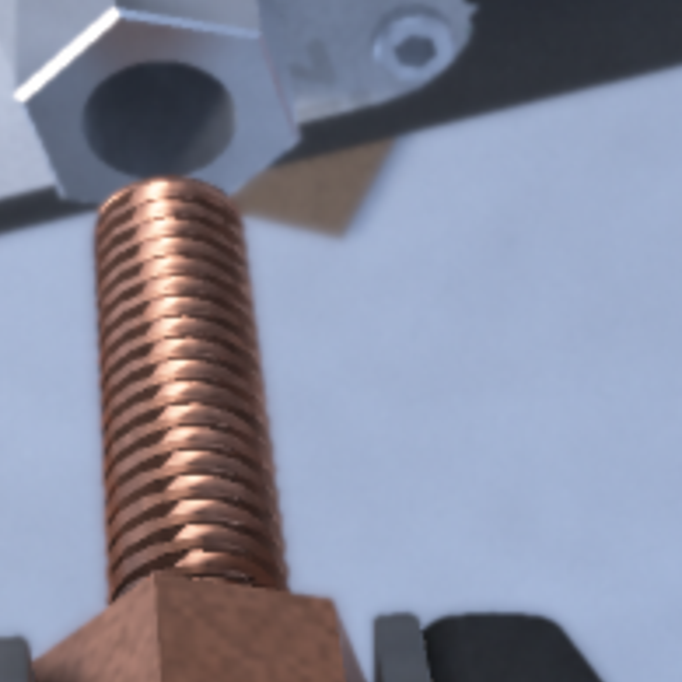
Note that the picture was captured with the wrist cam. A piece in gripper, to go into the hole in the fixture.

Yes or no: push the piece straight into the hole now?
Yes. It's lined up and straight, so slide it straight in.

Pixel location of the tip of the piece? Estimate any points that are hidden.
(168, 229)

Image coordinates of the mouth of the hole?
(159, 121)

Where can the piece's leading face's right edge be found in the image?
(244, 224)

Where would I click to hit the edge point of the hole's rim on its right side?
(237, 115)

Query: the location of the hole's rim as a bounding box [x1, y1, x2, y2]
[81, 60, 236, 179]

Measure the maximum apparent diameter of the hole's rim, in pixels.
155 px

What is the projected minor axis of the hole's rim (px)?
118 px

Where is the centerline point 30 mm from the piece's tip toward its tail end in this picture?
(202, 646)

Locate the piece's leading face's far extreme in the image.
(173, 283)

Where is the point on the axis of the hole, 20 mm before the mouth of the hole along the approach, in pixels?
(177, 346)

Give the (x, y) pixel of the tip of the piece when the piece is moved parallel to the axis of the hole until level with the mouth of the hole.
(159, 119)
